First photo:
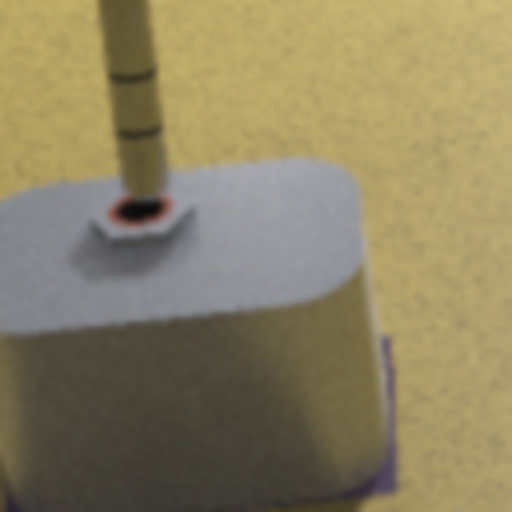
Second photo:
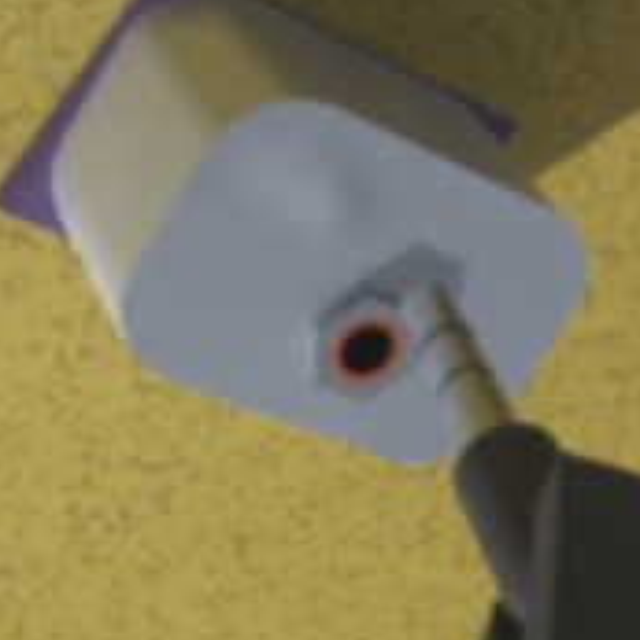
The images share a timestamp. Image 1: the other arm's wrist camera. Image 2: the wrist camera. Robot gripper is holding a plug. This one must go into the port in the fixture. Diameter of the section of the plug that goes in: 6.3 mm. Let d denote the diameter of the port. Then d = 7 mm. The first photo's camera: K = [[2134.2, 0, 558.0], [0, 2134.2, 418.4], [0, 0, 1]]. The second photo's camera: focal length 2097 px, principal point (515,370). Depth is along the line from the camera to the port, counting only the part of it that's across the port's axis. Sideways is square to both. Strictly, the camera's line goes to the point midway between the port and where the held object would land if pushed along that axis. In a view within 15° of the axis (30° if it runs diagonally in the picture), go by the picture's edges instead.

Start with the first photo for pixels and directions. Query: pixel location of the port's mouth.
(140,209)
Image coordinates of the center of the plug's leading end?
(146,192)
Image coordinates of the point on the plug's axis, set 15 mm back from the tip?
(133,84)
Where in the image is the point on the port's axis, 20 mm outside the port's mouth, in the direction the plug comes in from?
(112,79)
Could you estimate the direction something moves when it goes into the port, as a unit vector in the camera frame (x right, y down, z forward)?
[0.06, 0.79, 0.61]
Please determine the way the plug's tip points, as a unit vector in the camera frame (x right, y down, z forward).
[0.01, 0.85, 0.53]
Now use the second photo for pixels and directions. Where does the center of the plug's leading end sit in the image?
(426,301)
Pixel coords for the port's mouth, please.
(366,350)
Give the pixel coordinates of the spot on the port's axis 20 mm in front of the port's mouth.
(430,444)
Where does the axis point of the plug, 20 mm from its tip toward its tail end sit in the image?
(478,408)
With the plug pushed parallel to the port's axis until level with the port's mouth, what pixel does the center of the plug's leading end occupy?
(396,261)
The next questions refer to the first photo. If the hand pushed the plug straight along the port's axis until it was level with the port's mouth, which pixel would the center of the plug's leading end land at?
(159,252)
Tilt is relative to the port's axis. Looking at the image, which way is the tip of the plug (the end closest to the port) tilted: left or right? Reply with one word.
left
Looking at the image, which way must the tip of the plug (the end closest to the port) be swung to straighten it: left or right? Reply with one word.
right
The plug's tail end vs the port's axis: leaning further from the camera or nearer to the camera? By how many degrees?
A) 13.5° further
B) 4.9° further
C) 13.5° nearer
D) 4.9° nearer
B
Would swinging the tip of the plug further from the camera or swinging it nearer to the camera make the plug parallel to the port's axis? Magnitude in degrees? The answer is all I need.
4.9° further
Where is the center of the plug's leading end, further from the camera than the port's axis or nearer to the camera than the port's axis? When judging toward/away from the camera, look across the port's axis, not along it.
Nearer
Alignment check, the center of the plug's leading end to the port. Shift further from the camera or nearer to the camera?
Further
